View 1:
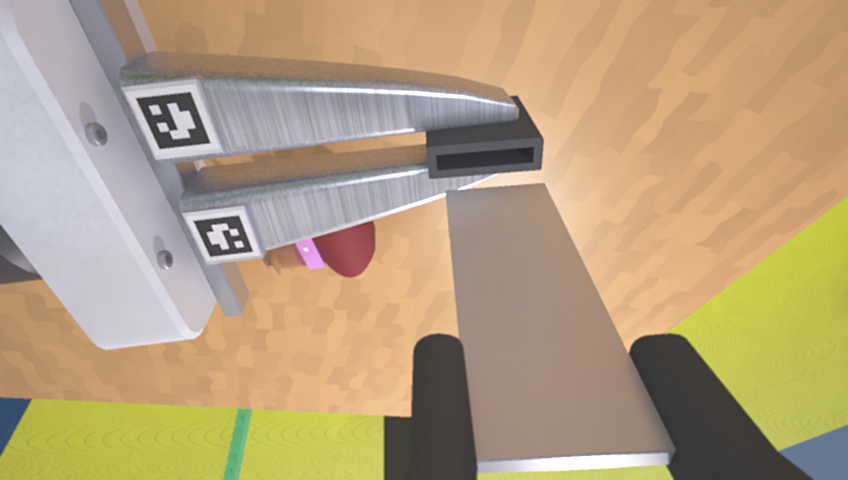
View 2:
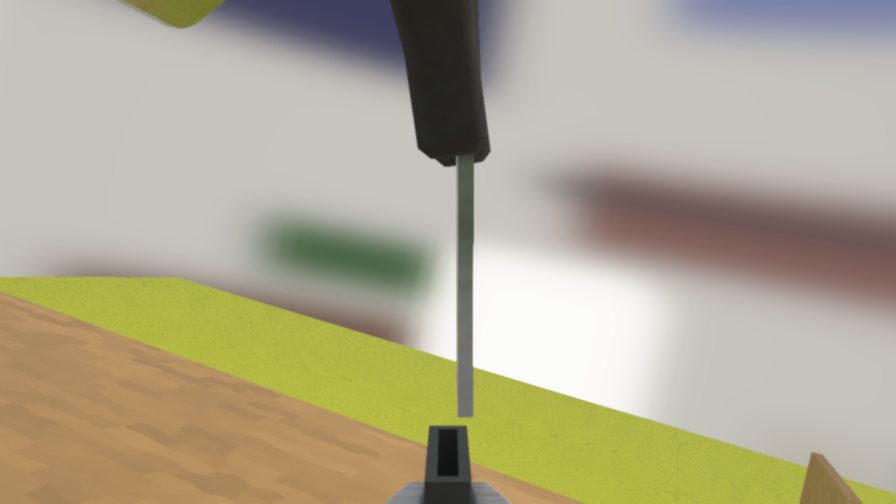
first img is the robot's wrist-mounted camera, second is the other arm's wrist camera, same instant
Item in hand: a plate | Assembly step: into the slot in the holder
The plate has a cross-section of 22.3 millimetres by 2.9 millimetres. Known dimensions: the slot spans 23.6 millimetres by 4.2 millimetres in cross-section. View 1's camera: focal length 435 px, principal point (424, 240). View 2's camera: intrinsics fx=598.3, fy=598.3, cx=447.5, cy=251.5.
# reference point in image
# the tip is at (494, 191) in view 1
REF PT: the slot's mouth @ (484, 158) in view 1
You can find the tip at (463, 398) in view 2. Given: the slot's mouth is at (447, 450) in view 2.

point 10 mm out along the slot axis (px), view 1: (490, 178)
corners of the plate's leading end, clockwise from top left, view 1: (445, 189), (544, 182), (543, 193), (445, 200)
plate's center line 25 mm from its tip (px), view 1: (513, 259)
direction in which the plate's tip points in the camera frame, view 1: [-0.01, -0.58, 0.81]
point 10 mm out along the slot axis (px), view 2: (447, 402)
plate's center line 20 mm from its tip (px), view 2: (464, 301)
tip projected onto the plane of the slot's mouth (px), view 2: (463, 448)
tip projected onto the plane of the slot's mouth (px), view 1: (488, 170)

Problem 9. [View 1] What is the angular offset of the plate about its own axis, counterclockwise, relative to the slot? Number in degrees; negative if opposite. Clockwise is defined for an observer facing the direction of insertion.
0.0

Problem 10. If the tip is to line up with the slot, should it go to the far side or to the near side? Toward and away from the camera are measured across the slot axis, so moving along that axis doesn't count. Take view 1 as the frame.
near side

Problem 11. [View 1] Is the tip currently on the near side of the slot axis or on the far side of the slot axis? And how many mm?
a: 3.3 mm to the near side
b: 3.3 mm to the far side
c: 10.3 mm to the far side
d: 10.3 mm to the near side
b

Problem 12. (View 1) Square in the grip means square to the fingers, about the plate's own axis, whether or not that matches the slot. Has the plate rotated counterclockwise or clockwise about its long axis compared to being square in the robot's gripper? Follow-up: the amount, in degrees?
4.9° counterclockwise
